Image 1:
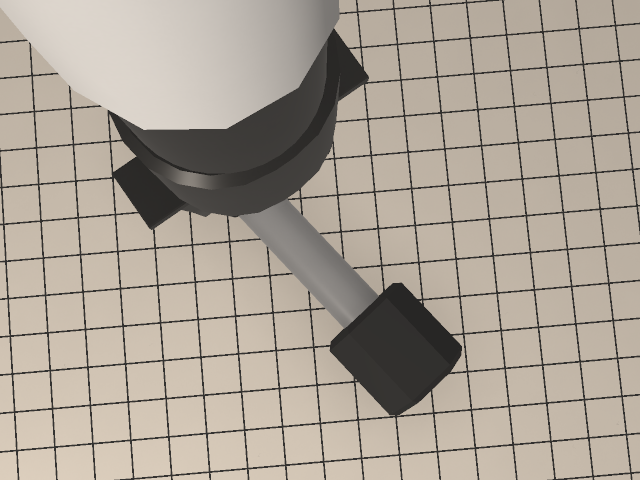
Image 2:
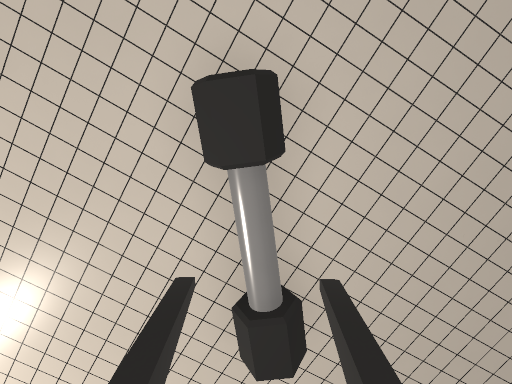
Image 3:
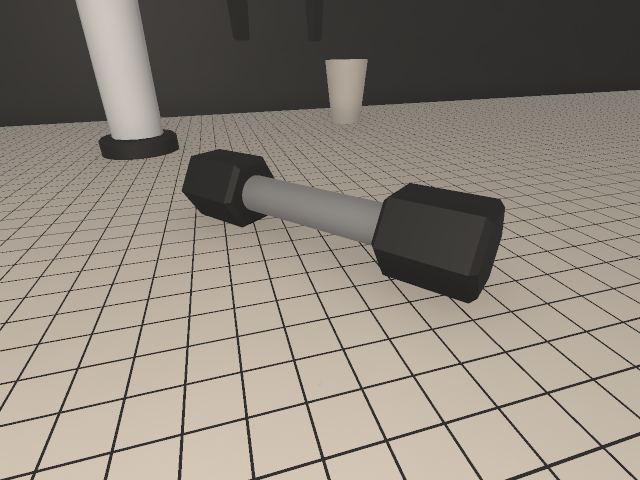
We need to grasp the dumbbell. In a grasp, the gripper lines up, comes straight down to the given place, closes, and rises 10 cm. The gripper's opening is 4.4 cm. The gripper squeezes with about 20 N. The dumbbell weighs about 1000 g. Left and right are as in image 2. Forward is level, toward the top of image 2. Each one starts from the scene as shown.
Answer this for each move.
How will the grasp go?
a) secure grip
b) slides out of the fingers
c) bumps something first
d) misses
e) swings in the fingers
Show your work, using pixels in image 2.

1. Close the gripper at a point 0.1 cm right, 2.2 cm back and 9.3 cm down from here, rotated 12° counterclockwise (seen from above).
Open fingertips: [227, 238] and [291, 226]
Their height above the table: 1.7 cm
Way in: clear.
The fingers overlap it by 1.6 cm from their tips.
Width at the pads: 2.4 cm
Once gripped, the pads press on it head-on.
Weight: about 1000 g
Center of mass: [256, 235], 0.1 cm horizontally from the middle of where it's gripped
The pads can hold that.
Answer: a

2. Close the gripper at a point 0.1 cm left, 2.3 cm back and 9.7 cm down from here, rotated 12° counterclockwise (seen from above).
Open fingertips: [224, 236] and [287, 225]
Their height above the table: 1.3 cm
Way in: clear.
The fingers overlap it by 2.0 cm from their tips.
Width at the pads: 2.3 cm
Once gripped, the pads press on it head-on.
Weight: about 1000 g
Center of mass: [256, 235], 0.0 cm horizontally from the middle of where it's gripped
The pads can hold that.
Answer: a

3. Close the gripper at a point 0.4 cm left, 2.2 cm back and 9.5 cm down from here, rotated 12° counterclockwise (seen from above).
Open fingertips: [221, 236] and [284, 225]
Their height above the table: 1.5 cm
Way in: clear.
The fingers overlap it by 1.8 cm from their tips.
Width at the pads: 2.4 cm
Once gripped, the pads press on it head-on.
Weight: about 1000 g
Center of mass: [256, 235], 0.2 cm horizontally from the middle of where it's gripped
The pads can hold that.
Answer: a
